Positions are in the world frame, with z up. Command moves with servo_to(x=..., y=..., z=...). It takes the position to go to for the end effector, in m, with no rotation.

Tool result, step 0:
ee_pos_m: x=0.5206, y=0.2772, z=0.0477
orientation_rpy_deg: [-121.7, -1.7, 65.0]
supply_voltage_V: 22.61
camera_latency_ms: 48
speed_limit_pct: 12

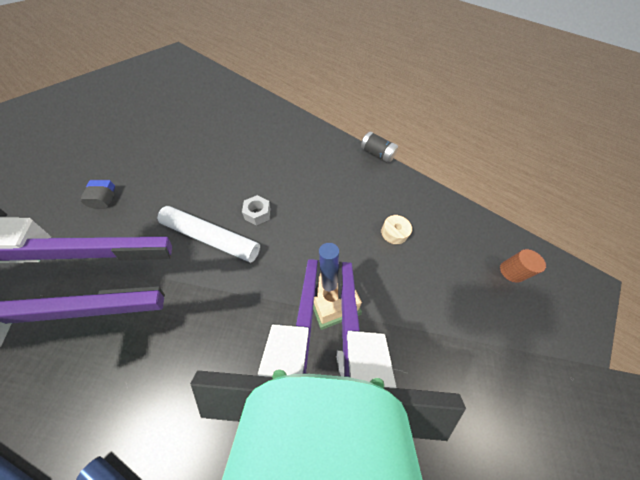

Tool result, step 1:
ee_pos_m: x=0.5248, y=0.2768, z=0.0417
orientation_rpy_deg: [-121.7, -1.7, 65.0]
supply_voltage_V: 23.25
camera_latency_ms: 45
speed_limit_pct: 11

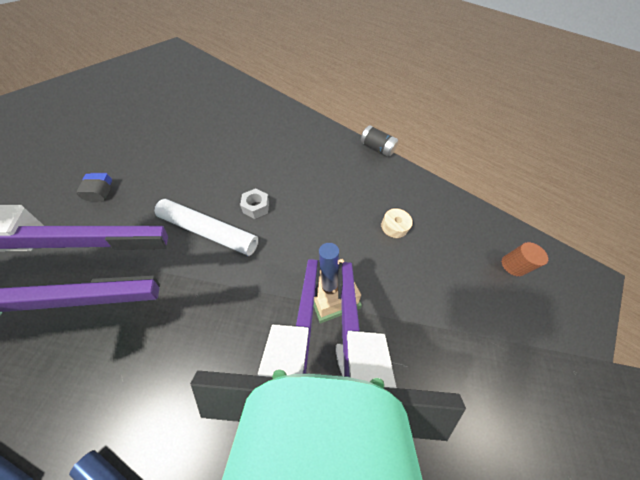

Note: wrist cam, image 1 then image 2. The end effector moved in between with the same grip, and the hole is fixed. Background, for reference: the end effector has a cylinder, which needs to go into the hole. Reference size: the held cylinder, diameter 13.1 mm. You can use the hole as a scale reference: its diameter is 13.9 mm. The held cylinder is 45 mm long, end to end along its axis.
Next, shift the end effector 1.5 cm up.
servo_to(x=0.5248, y=0.2768, z=0.0567)
